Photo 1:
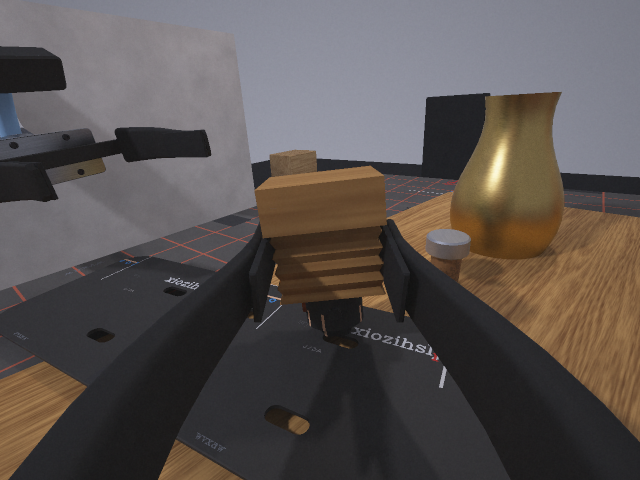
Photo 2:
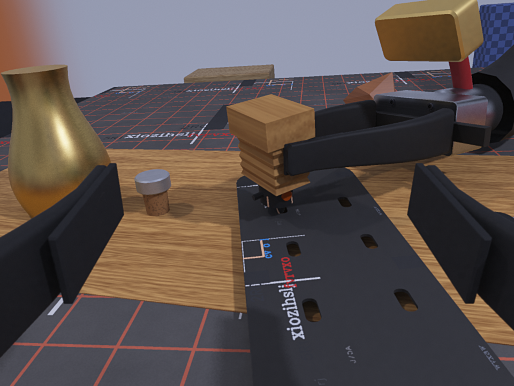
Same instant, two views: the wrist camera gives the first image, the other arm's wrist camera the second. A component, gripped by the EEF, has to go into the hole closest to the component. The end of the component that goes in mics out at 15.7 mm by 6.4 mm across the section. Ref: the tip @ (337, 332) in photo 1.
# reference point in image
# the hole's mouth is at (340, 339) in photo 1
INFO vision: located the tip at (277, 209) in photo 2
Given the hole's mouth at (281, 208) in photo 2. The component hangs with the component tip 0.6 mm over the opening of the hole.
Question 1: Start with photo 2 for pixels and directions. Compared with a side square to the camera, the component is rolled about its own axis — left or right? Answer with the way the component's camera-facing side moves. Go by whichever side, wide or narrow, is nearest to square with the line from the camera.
right
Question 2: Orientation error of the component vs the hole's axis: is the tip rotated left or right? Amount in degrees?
1.2° right
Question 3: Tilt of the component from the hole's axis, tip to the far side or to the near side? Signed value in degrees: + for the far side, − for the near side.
+4.9
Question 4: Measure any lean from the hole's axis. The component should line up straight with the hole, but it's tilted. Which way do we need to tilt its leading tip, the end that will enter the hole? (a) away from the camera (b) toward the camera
b
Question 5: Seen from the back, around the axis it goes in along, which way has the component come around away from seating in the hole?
Counterclockwise
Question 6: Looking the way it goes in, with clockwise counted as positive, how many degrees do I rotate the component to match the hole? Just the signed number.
+27.6
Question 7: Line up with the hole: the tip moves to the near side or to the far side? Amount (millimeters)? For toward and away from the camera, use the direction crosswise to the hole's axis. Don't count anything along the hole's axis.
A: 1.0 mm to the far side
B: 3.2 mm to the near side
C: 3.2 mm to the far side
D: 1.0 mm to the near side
C
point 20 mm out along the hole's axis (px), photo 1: (338, 300)
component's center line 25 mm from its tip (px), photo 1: (331, 281)
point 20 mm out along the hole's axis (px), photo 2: (279, 179)
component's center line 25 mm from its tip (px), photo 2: (274, 175)
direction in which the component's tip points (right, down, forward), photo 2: [0.09, 0.87, 0.48]
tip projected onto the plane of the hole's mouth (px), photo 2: (277, 210)
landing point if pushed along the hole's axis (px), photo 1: (337, 333)
